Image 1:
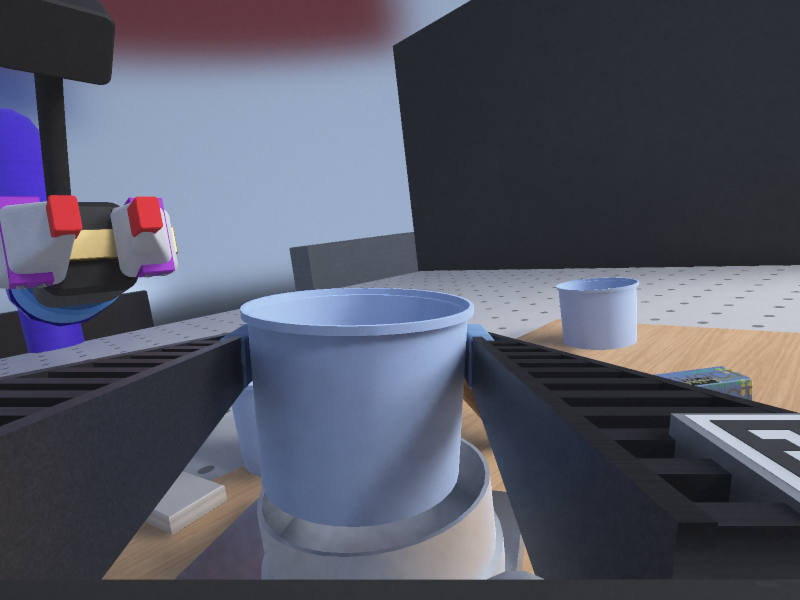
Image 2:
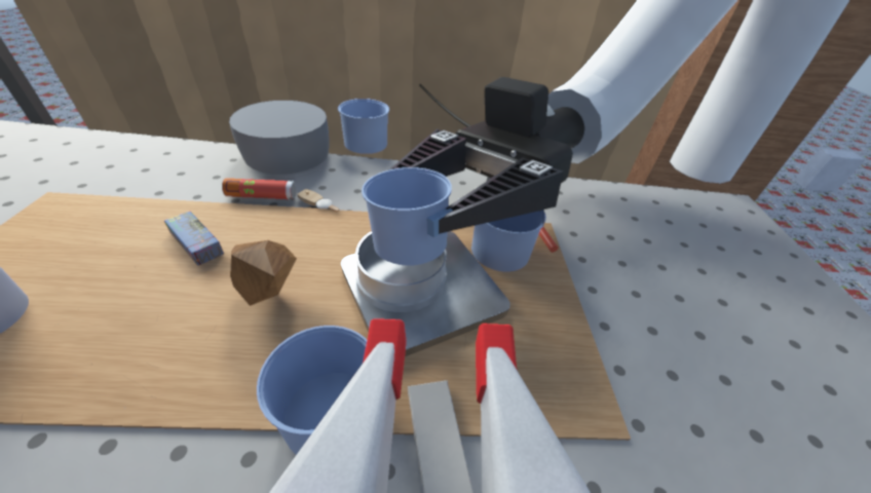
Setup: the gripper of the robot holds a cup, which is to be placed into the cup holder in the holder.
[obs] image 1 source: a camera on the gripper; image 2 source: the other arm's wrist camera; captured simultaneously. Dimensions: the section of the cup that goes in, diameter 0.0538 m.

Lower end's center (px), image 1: x=361, y=465
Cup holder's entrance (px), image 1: x=374, y=476
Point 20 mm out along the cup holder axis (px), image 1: x=365, y=412
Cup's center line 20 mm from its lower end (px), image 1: x=360, y=397
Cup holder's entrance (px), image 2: x=401, y=252
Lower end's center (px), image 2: x=410, y=242
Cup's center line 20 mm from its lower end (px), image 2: x=409, y=219
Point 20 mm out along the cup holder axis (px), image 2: x=402, y=231
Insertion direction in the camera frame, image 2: [-0.08, 0.74, 0.67]
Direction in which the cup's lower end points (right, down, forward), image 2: [0.00, 0.80, 0.60]
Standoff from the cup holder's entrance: 7.3 mm
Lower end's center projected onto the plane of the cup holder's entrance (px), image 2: x=410, y=249
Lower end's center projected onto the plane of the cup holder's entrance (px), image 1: x=365, y=489
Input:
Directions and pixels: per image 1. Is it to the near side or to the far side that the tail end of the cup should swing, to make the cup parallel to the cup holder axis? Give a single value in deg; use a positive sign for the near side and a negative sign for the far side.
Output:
-1
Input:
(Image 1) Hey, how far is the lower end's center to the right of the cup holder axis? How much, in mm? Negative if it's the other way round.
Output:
-3.2
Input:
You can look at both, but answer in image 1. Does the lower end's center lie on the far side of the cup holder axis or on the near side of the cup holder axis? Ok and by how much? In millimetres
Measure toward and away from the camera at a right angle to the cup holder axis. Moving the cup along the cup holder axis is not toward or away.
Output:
6.3 mm to the near side
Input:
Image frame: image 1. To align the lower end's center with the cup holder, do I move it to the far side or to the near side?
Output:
Far side
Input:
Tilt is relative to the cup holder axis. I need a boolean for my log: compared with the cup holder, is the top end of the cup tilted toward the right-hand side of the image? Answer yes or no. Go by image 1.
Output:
yes
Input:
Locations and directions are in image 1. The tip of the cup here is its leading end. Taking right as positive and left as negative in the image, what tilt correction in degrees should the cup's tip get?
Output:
7°
